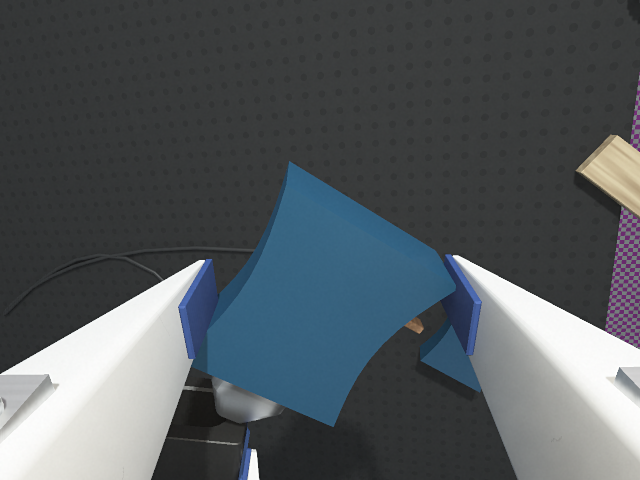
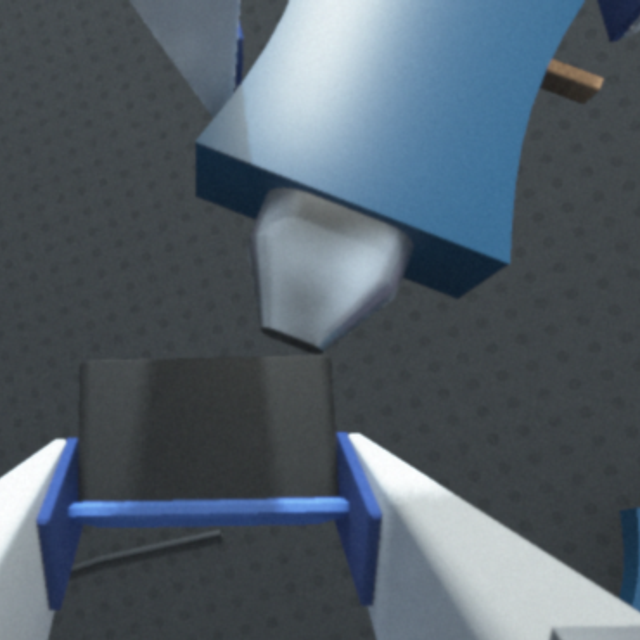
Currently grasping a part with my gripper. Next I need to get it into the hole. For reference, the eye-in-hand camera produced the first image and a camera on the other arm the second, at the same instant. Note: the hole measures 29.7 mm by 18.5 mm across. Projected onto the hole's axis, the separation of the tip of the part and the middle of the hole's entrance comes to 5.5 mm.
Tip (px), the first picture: (231, 411)
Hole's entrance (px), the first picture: (191, 404)
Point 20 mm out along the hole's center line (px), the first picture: (194, 362)
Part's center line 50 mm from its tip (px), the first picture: (302, 316)
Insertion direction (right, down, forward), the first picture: [-0.16, 0.93, 0.32]
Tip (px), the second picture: (291, 340)
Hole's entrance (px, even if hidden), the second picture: (205, 380)
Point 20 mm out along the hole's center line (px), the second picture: (203, 283)
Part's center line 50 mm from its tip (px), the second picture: (386, 103)
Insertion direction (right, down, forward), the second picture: [0.02, 0.98, -0.19]
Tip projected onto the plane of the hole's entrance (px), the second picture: (292, 369)
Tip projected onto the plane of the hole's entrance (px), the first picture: (230, 422)

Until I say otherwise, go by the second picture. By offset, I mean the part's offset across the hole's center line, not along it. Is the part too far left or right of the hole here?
right

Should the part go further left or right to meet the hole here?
left

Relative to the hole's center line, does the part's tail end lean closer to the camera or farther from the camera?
Closer

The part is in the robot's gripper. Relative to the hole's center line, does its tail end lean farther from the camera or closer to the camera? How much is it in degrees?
Closer, 3.9 degrees

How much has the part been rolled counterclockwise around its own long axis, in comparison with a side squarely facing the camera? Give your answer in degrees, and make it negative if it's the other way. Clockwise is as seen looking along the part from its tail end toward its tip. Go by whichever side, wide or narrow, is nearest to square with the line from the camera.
3.1

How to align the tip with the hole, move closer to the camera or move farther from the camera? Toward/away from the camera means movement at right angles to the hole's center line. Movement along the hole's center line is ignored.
Farther

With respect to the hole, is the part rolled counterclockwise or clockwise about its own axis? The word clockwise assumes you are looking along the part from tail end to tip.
Counterclockwise

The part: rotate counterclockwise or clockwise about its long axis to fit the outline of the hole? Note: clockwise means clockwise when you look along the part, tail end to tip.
Clockwise
